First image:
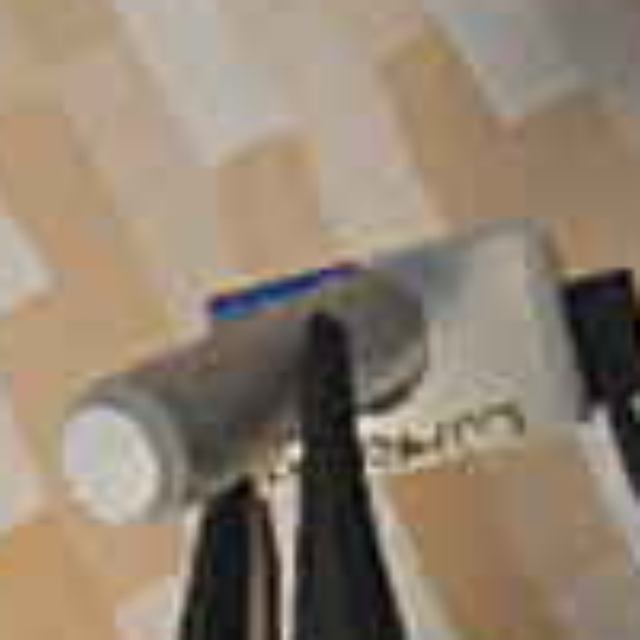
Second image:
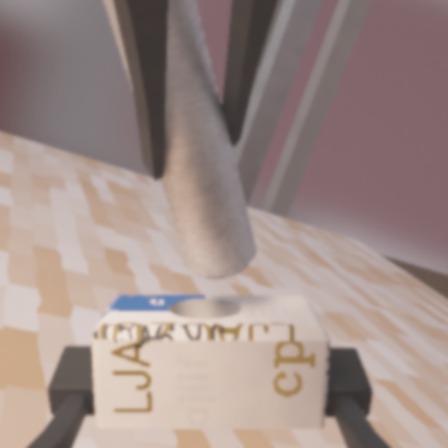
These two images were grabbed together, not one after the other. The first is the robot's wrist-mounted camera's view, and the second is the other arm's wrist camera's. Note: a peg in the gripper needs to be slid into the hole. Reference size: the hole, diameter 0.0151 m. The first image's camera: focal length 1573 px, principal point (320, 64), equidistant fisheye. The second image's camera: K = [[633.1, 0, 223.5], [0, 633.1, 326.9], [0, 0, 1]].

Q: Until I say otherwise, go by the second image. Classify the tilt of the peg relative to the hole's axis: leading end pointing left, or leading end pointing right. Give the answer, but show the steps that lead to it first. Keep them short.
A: Leading end at (225, 266)
30 mm back along its center line: (184, 123)
If it were straight, that would be at (227, 112)
The difference has a component of 42.0 px left
At about 5.38 px/mm, that's 42.0 / 5.38 = 7.8 mm
Its tail end leans asin(7.8 / 30) = 15° that way, so its leading end points right
Answer: right

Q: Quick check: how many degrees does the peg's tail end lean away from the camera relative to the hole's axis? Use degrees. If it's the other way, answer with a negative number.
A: -15

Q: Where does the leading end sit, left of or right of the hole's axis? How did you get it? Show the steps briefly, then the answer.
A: Leading end at (225, 266), hole at (204, 308)
Gap along the axis ≈ 8.3 mm
Pushed straight in, it lands at (224, 305)
Its miss has a component of 19.6 px right
Scale that way ≈ 4.81 px/mm
Offset = 19.6 / 4.81 = 4.1 mm
Answer: right

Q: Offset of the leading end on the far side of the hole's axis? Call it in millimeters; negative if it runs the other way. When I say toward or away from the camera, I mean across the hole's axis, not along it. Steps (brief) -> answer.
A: The second image: leading end at (225, 266), hole at (204, 308)
The first image: leading end at (379, 323), hole at (369, 356)
Let g be the gap along the axis, d the offset away from the second image's camera, and s the offset to the right in the second image
s ≈ 4.1 mm
In the second image it looks 8.7 mm out along the axis: 0.96 g + 0.28 d = 8.7
In the first image it looks -4.2 mm across the axis (down is positive): -0.9 d - 0.43 s = -4.2
Solving: g = 8.3 mm, d = 2.7 mm
Answer: 2.7
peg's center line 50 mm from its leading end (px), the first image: (146, 444)
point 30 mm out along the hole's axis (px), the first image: (296, 340)
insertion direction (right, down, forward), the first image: [0.29, 0.24, 0.93]
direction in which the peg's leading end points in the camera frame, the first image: [0.47, -0.09, 0.88]
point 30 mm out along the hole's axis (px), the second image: (205, 157)
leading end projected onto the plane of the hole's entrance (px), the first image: (396, 328)

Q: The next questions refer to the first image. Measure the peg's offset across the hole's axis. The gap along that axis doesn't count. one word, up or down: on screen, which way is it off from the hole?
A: up

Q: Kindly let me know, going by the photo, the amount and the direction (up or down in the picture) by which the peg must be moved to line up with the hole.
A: Down, 4.3 mm
